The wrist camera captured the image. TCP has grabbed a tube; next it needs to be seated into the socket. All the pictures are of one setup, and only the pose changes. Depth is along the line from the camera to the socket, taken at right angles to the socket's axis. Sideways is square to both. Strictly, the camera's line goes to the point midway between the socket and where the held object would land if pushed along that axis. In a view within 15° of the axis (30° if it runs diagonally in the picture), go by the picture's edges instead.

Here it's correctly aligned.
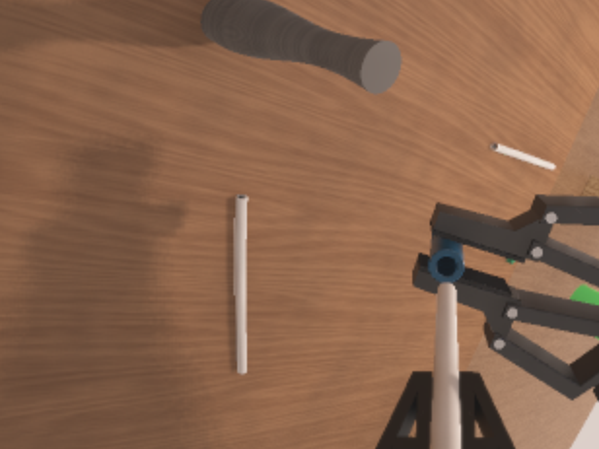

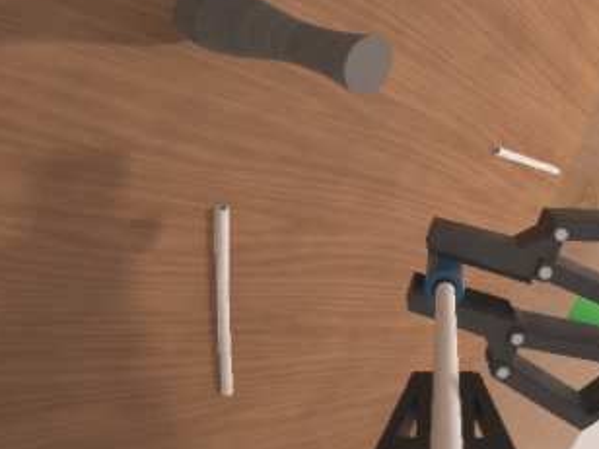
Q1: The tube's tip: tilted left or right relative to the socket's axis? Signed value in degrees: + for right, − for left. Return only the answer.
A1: 0
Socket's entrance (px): [444, 290]

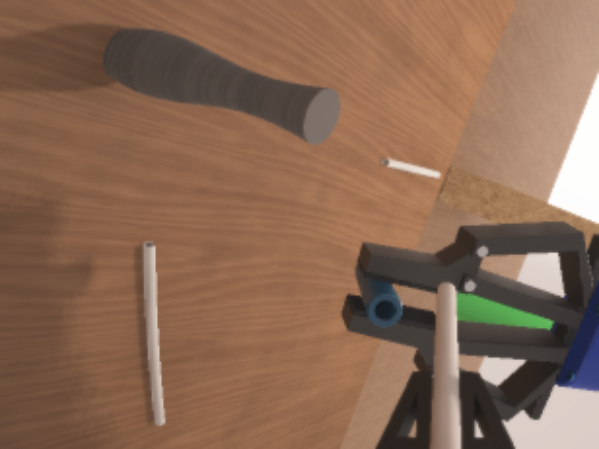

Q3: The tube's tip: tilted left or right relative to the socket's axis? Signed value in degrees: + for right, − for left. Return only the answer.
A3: +13
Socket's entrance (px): [385, 310]

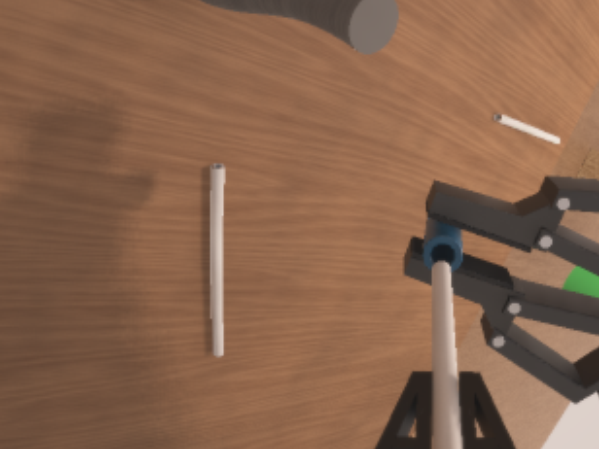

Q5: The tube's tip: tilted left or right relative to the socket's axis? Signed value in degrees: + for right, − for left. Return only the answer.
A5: -2
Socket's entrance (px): [442, 255]

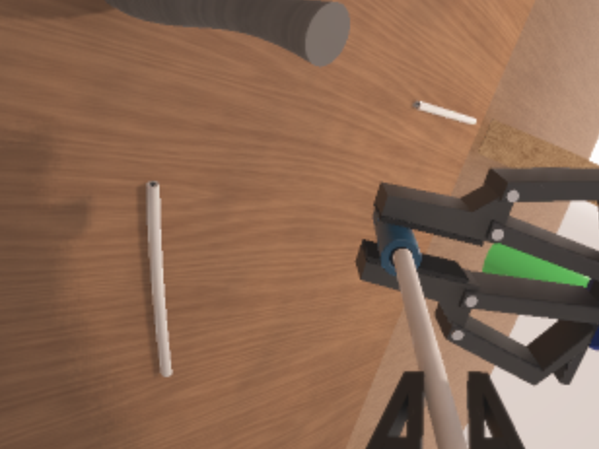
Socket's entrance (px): [401, 258]

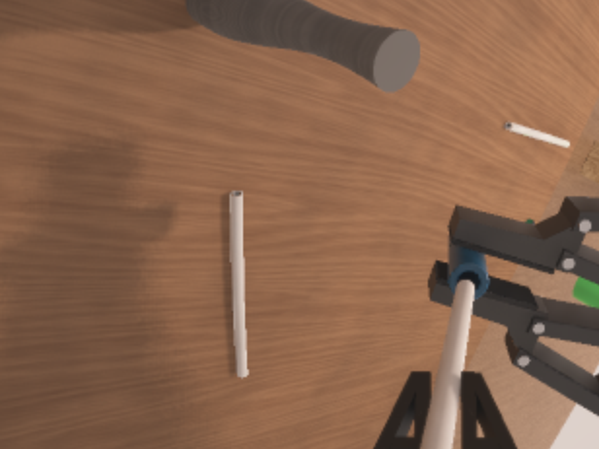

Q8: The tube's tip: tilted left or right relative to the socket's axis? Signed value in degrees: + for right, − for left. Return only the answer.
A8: +5
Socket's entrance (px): [468, 282]

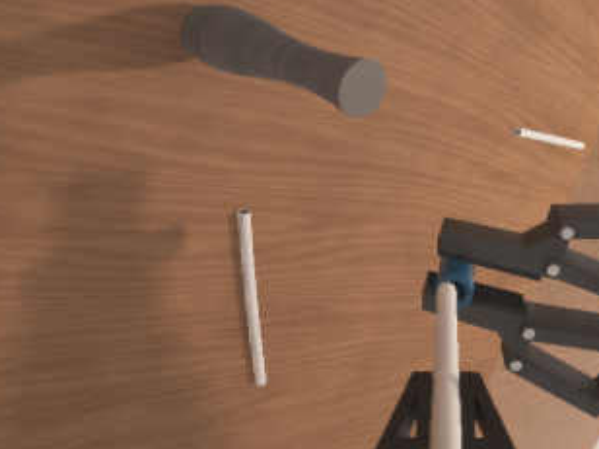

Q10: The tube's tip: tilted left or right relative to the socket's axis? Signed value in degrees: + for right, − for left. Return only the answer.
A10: -3
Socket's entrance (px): [453, 292]

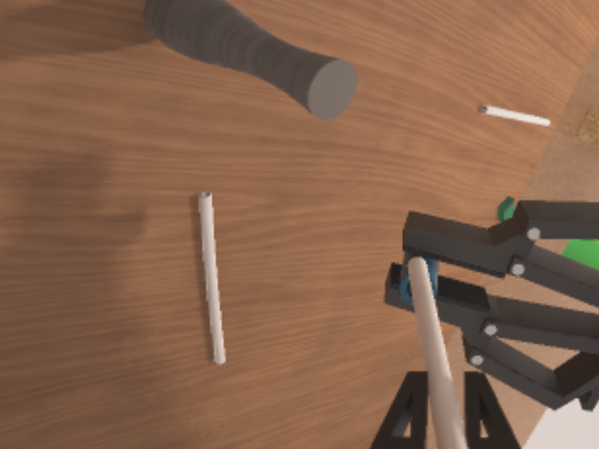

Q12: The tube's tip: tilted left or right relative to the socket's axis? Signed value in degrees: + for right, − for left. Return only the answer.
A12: -7
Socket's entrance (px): [417, 290]
